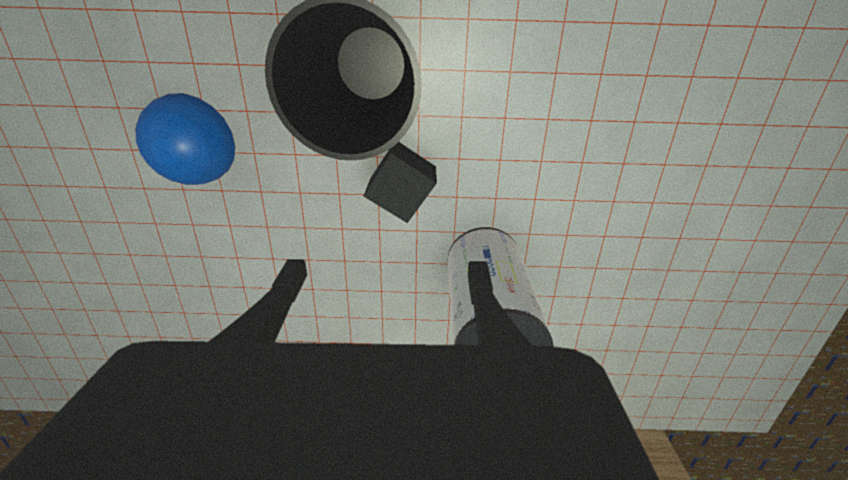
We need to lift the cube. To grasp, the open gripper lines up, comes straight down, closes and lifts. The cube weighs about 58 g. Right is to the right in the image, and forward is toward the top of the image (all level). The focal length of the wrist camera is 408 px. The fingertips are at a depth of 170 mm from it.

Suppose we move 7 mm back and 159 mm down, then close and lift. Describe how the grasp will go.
It slips out as the fingers close.

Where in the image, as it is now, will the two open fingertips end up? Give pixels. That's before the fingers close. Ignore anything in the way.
(363, 164) and (450, 165)

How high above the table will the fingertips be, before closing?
24 mm

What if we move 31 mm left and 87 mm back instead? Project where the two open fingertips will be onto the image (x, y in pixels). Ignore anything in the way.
(271, 409) and (399, 411)

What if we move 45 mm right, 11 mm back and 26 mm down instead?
(416, 258) and (555, 260)
